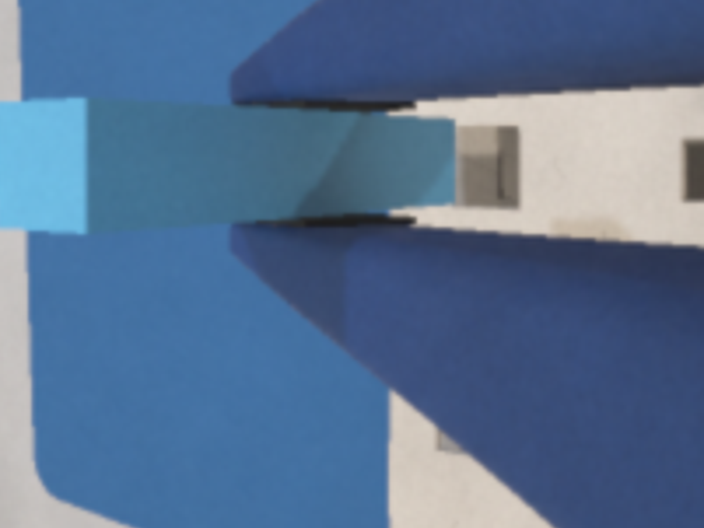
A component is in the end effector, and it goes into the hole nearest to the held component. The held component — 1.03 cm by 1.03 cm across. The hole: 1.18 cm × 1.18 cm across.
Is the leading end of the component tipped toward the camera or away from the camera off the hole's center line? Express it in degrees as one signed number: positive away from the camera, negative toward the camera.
7.5
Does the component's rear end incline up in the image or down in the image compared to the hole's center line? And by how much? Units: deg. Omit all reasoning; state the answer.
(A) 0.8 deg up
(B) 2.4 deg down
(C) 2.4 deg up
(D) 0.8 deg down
C
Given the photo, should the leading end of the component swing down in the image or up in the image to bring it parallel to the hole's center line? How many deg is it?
2.4 deg up
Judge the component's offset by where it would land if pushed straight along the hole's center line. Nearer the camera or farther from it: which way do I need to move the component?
Farther from it.
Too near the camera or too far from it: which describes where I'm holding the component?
Too near the camera.
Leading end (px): x=417, y=161
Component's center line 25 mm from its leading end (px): x=310, y=162
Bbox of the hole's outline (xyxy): [448, 125, 520, 209]
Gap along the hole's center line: 26.1 mm
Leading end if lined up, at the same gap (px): x=379, y=180
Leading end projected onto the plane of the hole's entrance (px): x=519, y=150
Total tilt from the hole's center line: 7.9 deg
